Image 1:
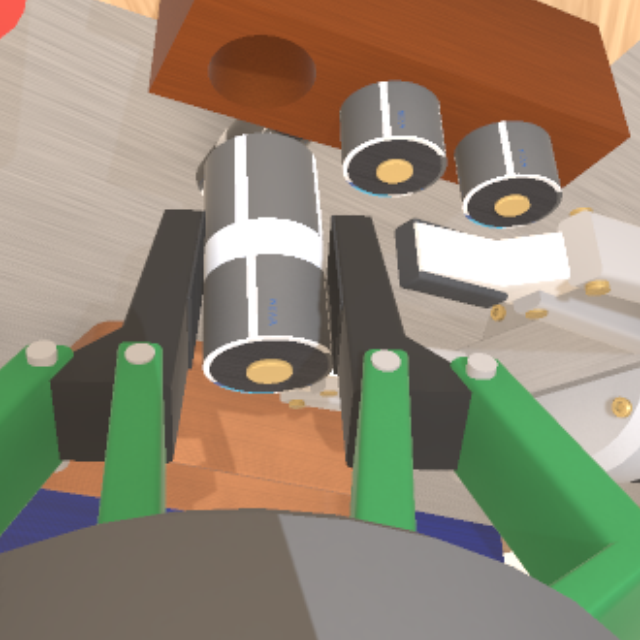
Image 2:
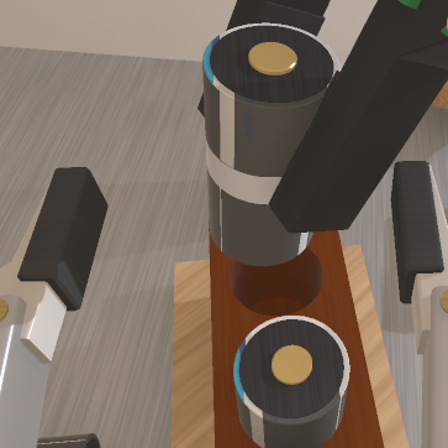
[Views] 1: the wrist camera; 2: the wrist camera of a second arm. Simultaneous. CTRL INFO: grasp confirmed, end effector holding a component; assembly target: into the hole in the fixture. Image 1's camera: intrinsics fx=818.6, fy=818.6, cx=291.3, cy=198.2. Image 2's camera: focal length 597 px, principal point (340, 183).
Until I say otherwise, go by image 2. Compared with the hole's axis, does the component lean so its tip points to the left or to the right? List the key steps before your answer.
Tip at (262, 223)
50 mm back along its center line: (272, 61)
If it were straight, that would be at (254, 56)
The difference has a component of 17.8 px to the right
At about 5.32 px/mm, that's 17.8 / 5.32 = 3.3 mm
Its tail end leans asin(3.3 / 50) = 4° that way, so its tip points to the left
Answer: Left

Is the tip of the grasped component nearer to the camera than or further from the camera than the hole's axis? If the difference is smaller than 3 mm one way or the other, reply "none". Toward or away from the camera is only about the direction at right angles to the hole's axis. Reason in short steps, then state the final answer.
Image 2: tip at (262, 223), hole at (276, 275)
Image 1: tip at (260, 168), hole at (262, 73)
Let g be the gap along the axis, d the offset away from image 2's camera, and s the offset to the right in image 2
s ≈ -3.5 mm
In image 2 it looks 12.9 mm out along the axis: 0.56 g + 0.83 d + 0.01 s = 12.9
In image 1 it looks 21.7 mm out along the axis: 0.74 g - 0.3 d - 0.6 s = 21.7
Solving: g = 25.8 mm, d = -1.8 mm
Answer: none

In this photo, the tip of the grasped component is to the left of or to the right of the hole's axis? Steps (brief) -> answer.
Tip at (262, 223), hole at (276, 275)
Gap along the axis ≈ 25.7 mm
Pushed straight in, it lands at (264, 281)
Its miss has a component of 12.4 px to the left
Scale that way ≈ 3.55 px/mm
Offset = 12.4 / 3.55 = 3.5 mm
Answer: Left

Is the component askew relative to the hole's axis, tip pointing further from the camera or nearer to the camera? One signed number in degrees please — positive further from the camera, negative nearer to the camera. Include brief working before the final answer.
If it were straight, the component would be seen about 39° from end-on
It's seen about 38° from end-on
Its tail end leans 39 - 38 = 1° nearer to the camera, so its tip points further from the camera
Answer: 1
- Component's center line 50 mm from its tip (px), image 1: (269, 368)
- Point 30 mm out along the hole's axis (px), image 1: (259, 173)
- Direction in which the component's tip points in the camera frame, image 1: [-0.06, -0.80, 0.59]
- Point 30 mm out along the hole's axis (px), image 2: (275, 206)
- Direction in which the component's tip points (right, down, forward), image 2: [-0.14, 0.66, 0.74]
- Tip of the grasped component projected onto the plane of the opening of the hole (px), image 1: (262, 84)

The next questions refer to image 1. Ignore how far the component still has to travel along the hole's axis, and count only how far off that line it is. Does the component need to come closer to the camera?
Yes.

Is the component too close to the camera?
No.
